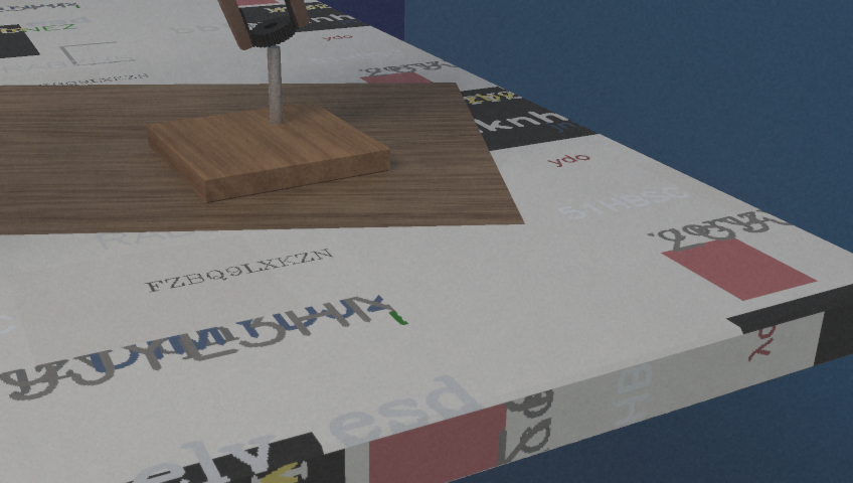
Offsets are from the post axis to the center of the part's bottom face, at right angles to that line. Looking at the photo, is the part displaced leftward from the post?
No
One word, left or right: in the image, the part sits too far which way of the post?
right
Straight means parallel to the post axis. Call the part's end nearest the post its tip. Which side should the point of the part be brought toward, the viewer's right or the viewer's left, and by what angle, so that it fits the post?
The viewer's left, 18°
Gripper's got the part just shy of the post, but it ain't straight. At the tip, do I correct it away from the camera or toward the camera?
Toward
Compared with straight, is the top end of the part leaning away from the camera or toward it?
Toward
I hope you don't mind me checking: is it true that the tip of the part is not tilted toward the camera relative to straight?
Yes
